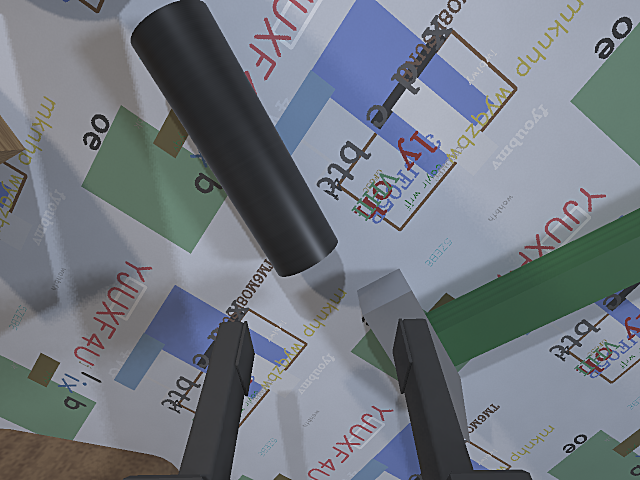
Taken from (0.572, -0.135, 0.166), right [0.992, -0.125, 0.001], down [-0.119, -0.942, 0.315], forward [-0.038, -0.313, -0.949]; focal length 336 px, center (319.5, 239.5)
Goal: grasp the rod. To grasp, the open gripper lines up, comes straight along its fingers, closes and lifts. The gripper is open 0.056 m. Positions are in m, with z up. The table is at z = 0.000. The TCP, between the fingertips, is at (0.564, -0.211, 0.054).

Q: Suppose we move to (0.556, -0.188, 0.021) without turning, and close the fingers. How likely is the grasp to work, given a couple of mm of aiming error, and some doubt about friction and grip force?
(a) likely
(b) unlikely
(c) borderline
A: b

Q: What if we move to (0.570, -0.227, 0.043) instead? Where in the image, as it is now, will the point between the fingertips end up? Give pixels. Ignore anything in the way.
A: (339, 350)

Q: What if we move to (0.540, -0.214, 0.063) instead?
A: (258, 362)

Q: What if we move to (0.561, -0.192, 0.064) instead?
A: (308, 306)

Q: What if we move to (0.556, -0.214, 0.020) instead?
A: (306, 302)

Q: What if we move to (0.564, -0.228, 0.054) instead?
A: (328, 371)

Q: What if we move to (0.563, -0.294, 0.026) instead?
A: (338, 436)
